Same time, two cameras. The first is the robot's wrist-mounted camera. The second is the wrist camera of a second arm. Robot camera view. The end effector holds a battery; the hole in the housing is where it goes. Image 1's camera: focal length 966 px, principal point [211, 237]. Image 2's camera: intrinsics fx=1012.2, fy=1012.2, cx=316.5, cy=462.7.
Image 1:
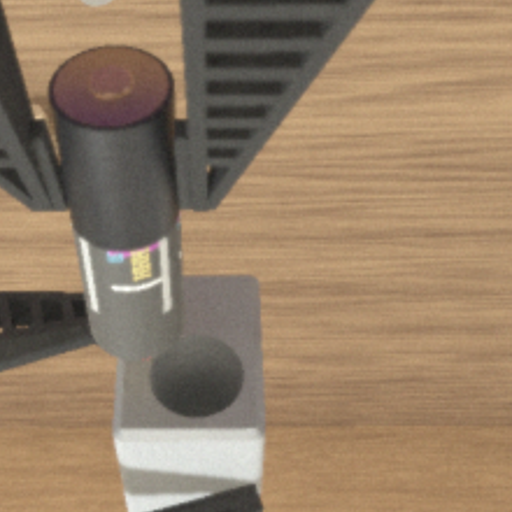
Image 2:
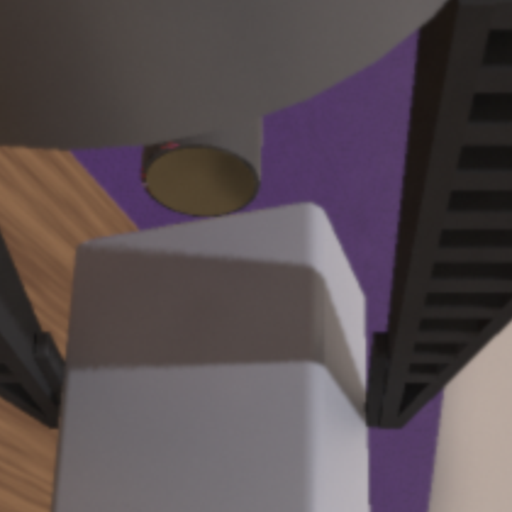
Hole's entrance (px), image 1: [196, 375]
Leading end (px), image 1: [137, 321]
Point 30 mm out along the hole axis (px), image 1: [193, 298]
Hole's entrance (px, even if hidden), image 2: [265, 265]
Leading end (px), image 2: [200, 183]
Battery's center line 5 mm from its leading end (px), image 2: [201, 160]
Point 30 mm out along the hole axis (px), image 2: [268, 130]
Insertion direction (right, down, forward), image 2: [0.00, 0.93, -0.36]
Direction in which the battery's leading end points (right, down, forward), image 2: [0.00, 0.93, -0.37]
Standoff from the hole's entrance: 10.3 mm
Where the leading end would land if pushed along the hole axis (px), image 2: [198, 233]
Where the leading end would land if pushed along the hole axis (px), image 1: [140, 345]
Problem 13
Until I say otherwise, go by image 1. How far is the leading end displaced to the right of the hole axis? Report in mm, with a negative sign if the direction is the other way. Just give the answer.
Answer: -12.1
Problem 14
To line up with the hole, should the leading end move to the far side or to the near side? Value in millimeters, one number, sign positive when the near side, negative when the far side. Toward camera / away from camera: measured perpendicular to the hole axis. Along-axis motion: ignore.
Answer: 9.1
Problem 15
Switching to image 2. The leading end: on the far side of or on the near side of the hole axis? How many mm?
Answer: Near side, 9.2 mm
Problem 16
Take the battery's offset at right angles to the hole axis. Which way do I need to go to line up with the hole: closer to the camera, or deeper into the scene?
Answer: Deeper into the scene.
